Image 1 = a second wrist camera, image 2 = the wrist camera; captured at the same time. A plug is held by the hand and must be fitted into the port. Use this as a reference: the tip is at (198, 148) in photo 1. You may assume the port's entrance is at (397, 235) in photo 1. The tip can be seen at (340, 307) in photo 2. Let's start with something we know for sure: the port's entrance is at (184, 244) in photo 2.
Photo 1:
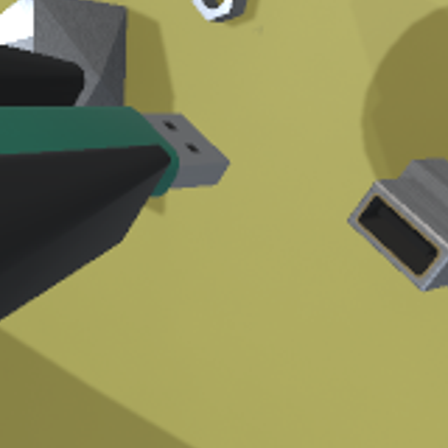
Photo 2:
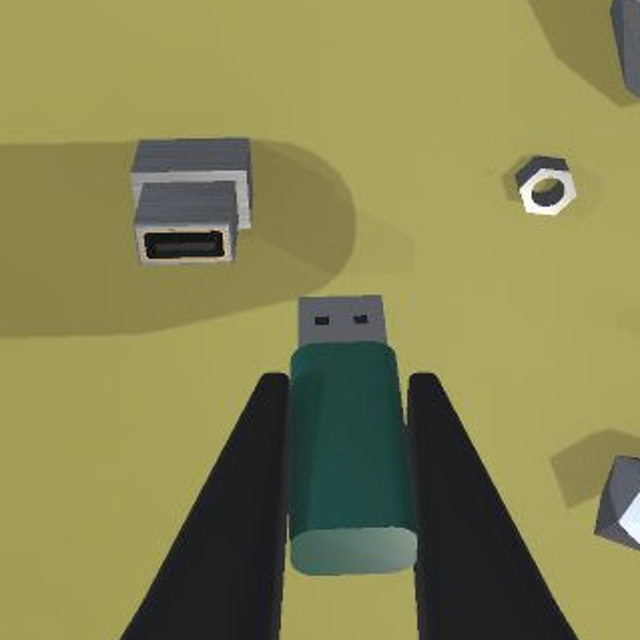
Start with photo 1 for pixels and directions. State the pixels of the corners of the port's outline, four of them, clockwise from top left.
(376, 194), (440, 251), (419, 278), (356, 220)
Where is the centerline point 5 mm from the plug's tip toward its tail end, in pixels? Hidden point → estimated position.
(176, 149)
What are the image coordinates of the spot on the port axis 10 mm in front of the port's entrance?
(363, 241)
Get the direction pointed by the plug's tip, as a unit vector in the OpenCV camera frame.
[0.71, -0.02, 0.71]
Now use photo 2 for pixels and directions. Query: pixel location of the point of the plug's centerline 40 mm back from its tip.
(353, 536)
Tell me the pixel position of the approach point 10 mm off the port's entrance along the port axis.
(177, 282)
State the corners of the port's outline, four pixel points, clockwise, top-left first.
(142, 232), (222, 230), (224, 256), (147, 258)
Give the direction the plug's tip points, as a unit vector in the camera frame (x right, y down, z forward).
[-0.04, -0.58, 0.81]
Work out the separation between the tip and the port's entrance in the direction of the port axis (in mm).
20.3 mm
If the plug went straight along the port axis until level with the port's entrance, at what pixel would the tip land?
(335, 227)
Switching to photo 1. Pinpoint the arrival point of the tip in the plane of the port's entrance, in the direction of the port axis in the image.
(276, 146)
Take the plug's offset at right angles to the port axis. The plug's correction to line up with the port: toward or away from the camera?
Toward
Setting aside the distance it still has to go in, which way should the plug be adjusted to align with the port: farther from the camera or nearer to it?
Nearer
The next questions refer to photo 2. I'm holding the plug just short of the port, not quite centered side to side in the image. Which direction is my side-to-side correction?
Leftward.
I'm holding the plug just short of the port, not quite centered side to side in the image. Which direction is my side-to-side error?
Rightward.
